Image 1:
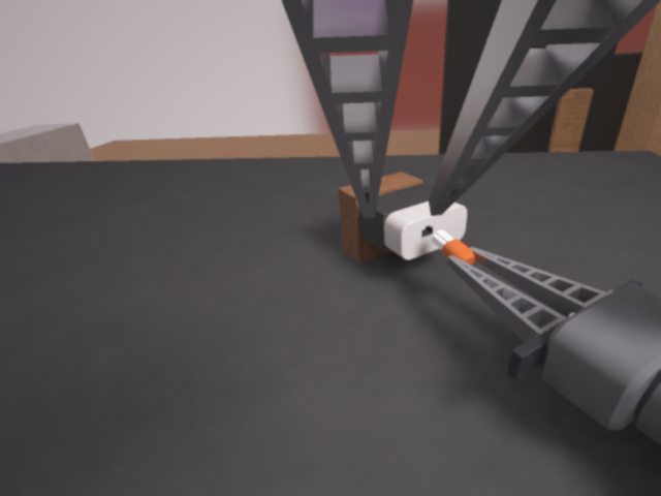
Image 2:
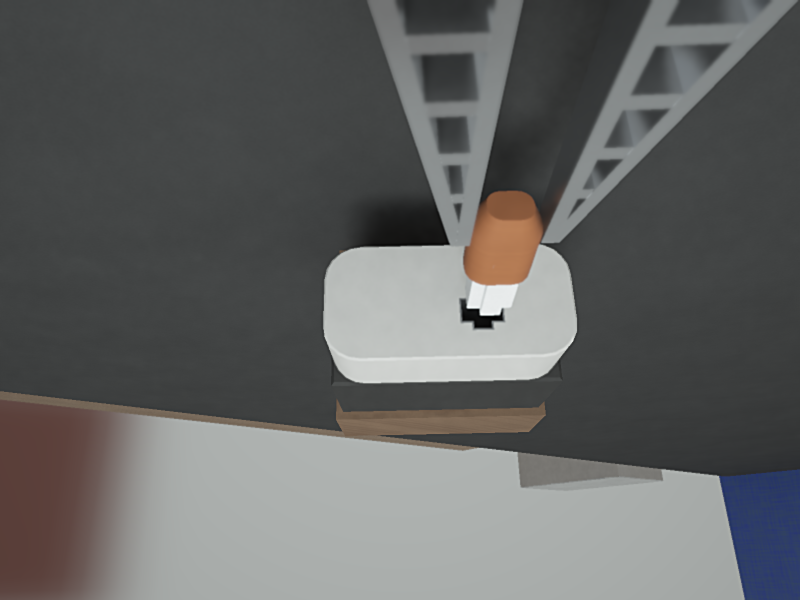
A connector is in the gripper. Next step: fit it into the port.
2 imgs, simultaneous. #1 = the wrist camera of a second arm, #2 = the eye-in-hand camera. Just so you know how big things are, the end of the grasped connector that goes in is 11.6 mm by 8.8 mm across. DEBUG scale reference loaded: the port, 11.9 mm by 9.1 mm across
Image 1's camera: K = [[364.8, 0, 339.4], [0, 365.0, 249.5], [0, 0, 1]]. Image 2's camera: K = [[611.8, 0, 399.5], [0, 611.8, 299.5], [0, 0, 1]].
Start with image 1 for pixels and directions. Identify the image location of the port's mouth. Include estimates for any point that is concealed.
(427, 232)
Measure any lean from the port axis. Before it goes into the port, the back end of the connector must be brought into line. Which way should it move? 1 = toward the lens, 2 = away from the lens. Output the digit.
1
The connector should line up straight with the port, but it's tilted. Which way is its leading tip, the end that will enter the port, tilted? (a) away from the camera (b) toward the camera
b
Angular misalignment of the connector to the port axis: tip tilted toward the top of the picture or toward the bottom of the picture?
up
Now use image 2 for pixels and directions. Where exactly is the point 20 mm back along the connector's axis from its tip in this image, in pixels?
(498, 253)
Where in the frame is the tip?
(487, 297)
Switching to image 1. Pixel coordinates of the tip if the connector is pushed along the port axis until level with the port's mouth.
(427, 230)
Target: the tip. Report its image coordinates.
(437, 236)
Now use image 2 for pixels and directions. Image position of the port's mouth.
(481, 310)
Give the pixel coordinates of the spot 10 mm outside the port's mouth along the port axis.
(486, 296)
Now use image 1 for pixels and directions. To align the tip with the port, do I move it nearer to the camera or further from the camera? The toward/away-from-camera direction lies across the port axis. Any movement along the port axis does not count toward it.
further
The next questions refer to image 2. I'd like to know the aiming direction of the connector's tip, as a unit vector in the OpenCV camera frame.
[-0.02, 0.53, 0.85]
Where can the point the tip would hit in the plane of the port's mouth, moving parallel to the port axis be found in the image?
(482, 314)
